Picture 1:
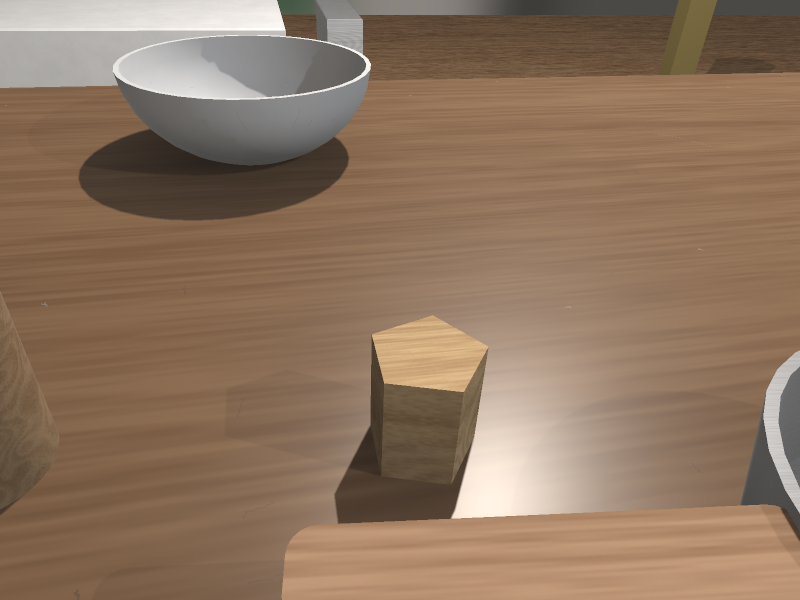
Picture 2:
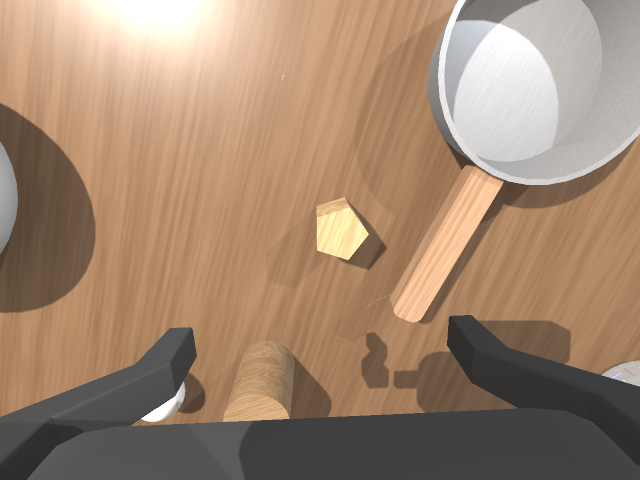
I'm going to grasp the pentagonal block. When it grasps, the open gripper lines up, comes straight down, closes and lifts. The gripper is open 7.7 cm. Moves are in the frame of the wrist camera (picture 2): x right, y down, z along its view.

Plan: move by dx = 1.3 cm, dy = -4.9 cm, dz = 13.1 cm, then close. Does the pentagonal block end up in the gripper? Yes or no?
Yes

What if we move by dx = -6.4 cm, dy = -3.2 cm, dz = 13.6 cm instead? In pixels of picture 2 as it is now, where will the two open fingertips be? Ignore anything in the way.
[173, 238] and [284, 234]

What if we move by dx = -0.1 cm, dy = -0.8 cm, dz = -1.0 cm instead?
[177, 322] and [456, 310]
